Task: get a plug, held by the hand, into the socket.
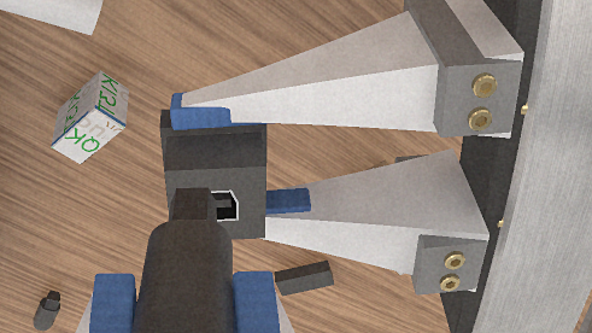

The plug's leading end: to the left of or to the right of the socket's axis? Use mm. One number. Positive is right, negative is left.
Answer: -4.6
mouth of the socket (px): (217, 206)
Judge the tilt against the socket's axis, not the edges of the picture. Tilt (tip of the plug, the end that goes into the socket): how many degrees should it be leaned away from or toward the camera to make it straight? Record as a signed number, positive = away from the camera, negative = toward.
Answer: -9°
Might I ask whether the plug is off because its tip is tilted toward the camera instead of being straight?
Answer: No
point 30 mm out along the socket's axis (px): (221, 308)
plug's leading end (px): (193, 204)
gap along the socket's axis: 23.6 mm
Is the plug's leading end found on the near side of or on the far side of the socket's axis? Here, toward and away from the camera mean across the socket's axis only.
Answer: near side
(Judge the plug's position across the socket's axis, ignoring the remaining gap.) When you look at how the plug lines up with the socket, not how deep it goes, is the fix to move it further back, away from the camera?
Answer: Yes
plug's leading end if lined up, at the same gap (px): (220, 283)
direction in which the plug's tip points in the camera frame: [0.07, -0.42, 0.90]
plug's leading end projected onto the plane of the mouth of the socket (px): (193, 129)
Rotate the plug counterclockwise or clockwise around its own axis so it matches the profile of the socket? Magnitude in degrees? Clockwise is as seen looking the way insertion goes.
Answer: 0 deg
